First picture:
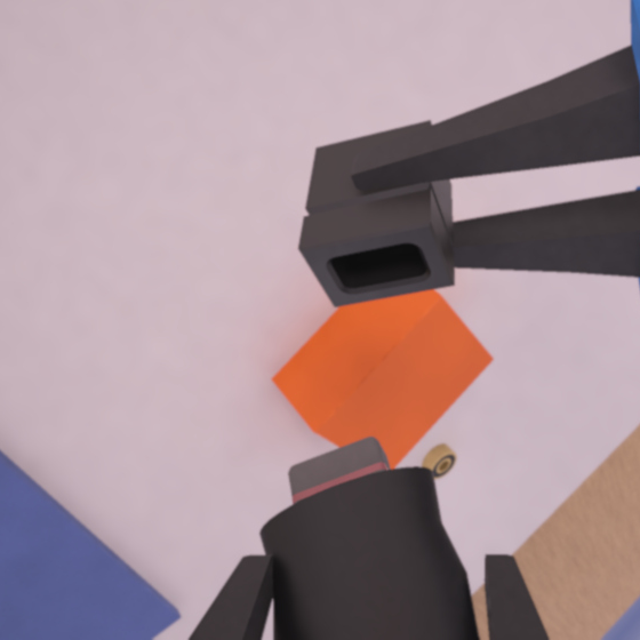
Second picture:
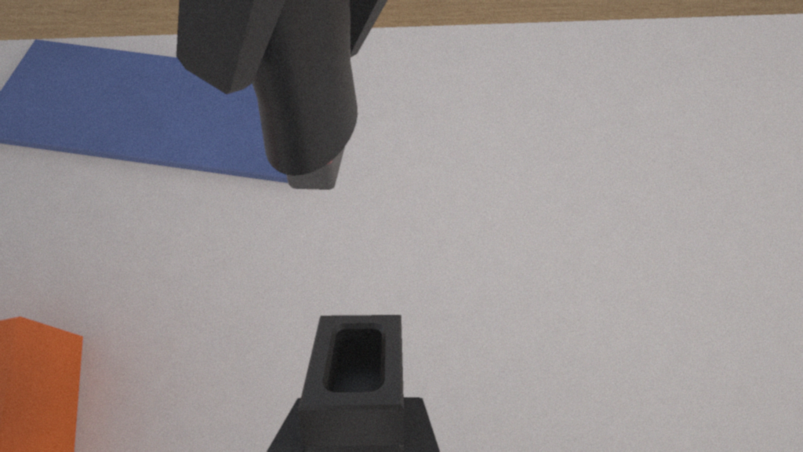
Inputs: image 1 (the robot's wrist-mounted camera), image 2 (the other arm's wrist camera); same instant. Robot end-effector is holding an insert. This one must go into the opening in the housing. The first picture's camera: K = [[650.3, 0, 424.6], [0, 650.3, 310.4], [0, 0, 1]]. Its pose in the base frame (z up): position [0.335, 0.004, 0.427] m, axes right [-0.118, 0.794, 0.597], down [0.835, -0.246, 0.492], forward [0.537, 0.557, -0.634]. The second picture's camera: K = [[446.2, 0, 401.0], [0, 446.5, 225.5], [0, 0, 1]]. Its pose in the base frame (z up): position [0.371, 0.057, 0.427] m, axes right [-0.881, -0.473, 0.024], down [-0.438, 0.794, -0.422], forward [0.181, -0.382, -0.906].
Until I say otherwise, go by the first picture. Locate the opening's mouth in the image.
x=378, y=269

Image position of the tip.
x=337, y=461

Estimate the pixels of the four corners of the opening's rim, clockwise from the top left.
x=326, y=261, x=415, y=244, x=429, y=277, x=345, y=293

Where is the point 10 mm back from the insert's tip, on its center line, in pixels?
x=355, y=539

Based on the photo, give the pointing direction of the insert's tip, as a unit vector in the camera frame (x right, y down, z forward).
[-0.28, -0.70, 0.66]

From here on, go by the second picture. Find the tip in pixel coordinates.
x=319, y=162

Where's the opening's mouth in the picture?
x=356, y=354

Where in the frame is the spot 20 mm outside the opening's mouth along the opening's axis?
x=349, y=226

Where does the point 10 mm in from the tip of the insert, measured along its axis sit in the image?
x=308, y=87

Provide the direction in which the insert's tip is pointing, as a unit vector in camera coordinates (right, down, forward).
[0.00, 0.73, 0.69]

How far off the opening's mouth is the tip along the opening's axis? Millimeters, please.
26.3 mm

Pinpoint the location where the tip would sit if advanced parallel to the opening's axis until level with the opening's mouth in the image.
x=333, y=330

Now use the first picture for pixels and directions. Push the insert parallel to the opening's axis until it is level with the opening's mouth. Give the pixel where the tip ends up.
x=354, y=293

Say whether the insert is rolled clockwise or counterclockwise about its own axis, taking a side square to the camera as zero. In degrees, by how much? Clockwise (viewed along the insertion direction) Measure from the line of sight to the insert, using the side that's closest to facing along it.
12 deg counterclockwise

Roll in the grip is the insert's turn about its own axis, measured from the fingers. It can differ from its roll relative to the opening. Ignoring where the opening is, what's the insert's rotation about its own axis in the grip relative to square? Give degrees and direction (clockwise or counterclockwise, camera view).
12° counterclockwise

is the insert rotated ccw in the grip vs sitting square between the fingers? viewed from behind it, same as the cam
yes

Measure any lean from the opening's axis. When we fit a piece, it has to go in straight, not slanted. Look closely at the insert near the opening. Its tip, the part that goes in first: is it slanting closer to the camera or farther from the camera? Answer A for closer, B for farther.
B

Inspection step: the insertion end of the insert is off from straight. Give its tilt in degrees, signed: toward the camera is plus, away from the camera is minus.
-7°

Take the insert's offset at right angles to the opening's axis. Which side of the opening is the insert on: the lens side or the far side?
the far side

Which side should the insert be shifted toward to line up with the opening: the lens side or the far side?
the lens side

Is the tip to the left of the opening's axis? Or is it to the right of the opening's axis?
left

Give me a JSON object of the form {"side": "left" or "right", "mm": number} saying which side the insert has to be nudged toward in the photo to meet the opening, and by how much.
{"side": "right", "mm": 3.2}

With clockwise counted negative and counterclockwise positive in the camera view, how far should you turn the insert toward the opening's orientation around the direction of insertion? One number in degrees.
+4°

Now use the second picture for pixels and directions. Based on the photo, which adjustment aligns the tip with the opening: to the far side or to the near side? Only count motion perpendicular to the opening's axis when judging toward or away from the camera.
near side

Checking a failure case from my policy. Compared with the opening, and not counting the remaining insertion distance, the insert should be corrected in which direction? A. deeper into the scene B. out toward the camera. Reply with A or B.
B

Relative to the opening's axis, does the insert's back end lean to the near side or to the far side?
near side

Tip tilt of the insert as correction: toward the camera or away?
As correction, the tip should be tilted 17° toward the camera.
